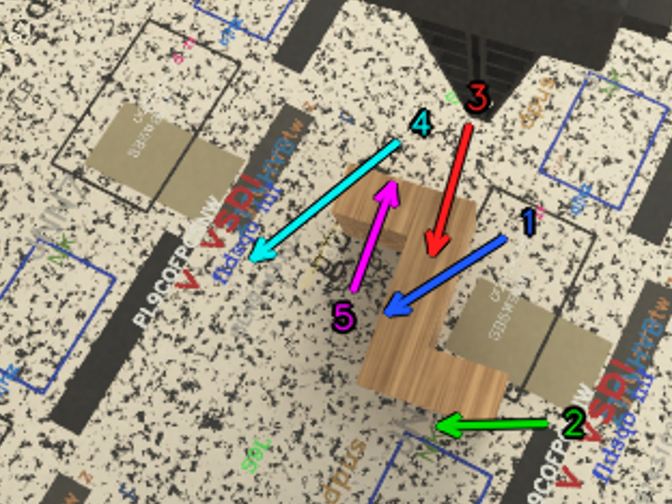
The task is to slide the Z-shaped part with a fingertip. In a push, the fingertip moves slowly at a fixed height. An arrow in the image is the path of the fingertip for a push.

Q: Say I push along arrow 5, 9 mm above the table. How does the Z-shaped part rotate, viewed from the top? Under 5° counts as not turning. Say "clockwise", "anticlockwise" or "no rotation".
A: clockwise

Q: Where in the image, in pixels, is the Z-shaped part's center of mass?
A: (420, 298)

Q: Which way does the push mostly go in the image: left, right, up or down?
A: up
